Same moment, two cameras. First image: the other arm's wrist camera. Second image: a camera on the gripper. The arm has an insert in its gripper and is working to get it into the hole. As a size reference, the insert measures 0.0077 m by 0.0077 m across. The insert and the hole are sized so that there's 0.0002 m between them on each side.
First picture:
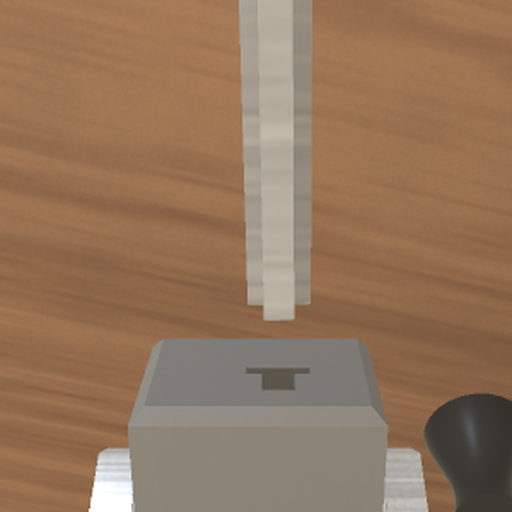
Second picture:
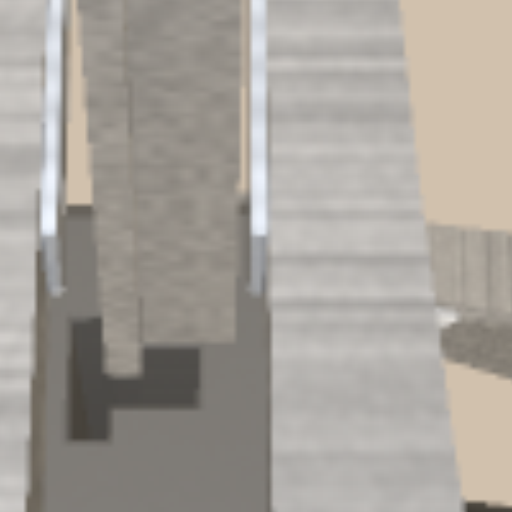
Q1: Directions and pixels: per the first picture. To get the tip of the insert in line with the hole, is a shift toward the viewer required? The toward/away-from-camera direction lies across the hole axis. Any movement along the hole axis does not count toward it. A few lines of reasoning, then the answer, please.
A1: The first picture: tip at (279, 310), hole at (278, 377)
The second picture: tip at (171, 316), hole at (133, 376)
Let g be the gap along the axis, d the offset away from the first picture's camera, and s the offset to the right in the first picture
s ≈ 0.0 mm
In the first picture it looks 8.0 mm out along the axis: 0.93 g + 0.36 d = 8.0
In the second picture it looks 2.7 mm across the axis (right is positive): -0.99 d + 0.13 s = 2.7
Solving: g = 9.7 mm, d = -2.7 mm
Answer: no
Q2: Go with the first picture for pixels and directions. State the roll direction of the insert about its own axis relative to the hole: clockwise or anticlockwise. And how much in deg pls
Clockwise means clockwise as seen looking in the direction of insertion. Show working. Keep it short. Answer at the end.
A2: Across its tip, its midline runs from (247, 311) to (311, 310)
Matched to the hole, that would run from (247, 311) to (311, 310)
So it's rolled about 0°
Answer: 0°
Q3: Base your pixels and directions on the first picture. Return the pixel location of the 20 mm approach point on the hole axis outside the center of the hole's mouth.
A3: (279, 218)
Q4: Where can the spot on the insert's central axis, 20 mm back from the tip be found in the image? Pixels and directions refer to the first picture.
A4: (277, 136)
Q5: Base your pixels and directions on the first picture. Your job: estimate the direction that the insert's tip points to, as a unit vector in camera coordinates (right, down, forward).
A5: [0.01, 0.86, 0.50]
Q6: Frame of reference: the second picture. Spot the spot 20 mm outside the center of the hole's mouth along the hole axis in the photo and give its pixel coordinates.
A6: (118, 247)
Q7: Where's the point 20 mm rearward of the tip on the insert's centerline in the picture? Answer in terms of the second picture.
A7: (168, 179)
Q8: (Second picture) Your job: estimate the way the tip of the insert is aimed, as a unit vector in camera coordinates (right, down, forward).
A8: [-0.02, 0.49, 0.87]
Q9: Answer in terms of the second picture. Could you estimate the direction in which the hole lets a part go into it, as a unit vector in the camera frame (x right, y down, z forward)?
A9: [0.01, 0.50, 0.87]
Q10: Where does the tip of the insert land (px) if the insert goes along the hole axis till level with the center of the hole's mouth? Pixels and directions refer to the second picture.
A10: (176, 375)
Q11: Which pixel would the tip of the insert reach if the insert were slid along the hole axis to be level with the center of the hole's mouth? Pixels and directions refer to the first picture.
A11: (279, 385)
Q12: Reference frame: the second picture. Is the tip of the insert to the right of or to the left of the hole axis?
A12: right
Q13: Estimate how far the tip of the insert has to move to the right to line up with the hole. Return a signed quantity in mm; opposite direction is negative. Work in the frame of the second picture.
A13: -2.7
